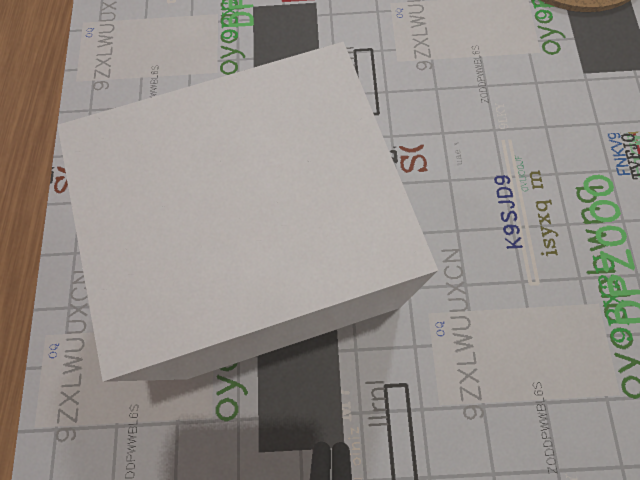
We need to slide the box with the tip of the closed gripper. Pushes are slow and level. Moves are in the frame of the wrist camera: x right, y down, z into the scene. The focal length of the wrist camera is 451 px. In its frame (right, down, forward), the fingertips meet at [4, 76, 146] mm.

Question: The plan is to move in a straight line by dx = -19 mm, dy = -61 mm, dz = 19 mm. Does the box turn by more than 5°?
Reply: No.

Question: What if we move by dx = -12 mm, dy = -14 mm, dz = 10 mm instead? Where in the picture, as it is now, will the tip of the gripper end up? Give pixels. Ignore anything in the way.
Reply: [296, 419]

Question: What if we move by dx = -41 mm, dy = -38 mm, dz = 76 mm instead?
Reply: [244, 317]

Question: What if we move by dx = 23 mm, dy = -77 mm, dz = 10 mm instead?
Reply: [397, 236]

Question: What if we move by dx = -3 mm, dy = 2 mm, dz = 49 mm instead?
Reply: [321, 419]

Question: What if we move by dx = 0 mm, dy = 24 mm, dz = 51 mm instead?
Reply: [328, 468]

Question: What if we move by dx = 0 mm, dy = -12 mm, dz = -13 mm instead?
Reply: [332, 456]

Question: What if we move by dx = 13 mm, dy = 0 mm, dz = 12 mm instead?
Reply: [367, 457]
